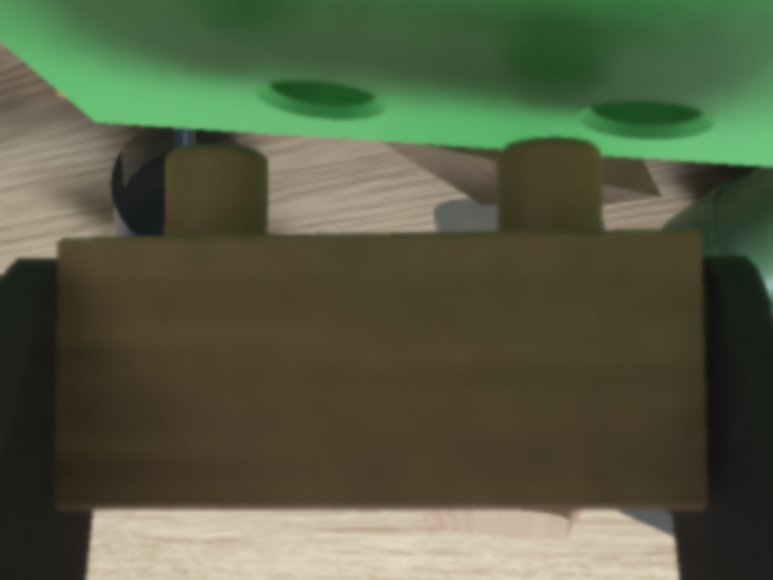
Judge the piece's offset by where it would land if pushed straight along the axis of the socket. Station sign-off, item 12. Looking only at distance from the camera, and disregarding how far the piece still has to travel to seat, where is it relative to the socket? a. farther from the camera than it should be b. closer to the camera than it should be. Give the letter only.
b
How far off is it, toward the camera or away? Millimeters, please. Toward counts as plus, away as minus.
+2 mm
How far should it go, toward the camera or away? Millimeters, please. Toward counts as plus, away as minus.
-2 mm
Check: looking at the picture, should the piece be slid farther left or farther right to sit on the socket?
Farther right
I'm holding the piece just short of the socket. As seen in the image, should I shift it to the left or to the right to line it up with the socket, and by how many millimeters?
To the right, 8 mm
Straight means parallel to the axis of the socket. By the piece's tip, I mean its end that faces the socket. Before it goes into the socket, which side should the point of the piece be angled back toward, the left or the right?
It should be angled back toward the right.
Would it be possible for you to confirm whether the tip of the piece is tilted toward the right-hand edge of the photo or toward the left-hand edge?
It is tilted toward the left-hand edge.
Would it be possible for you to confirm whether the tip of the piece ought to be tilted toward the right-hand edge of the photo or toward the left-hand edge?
It ought to be tilted toward the right-hand edge.
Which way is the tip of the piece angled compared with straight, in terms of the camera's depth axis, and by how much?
Toward the camera, 2.2°
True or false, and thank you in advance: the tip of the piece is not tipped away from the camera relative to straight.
True
